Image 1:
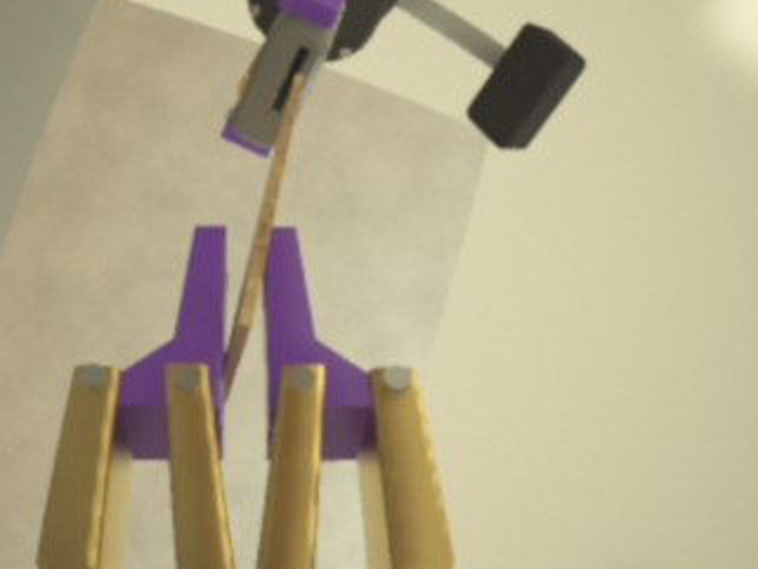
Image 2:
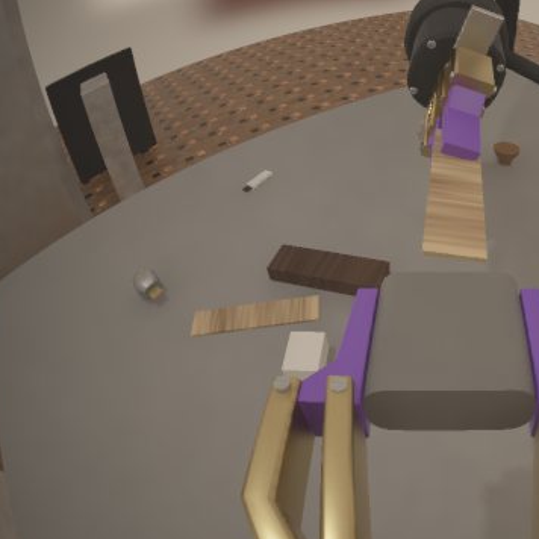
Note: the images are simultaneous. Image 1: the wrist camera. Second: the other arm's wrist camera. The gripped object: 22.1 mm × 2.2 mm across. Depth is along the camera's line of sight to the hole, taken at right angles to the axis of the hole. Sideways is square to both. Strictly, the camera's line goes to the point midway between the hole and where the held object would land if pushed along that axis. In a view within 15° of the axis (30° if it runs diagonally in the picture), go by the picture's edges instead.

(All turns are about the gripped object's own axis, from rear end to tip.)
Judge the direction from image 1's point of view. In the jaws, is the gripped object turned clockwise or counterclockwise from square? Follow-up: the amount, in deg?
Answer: clockwise, 12°
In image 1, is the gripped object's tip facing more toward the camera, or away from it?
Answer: away
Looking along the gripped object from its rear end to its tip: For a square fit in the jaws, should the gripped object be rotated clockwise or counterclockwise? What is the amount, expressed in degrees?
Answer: counterclockwise, 12°
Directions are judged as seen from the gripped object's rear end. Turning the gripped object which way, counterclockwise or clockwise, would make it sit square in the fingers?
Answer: counterclockwise
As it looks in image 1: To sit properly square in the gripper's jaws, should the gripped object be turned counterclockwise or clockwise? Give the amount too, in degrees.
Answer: counterclockwise, 12°
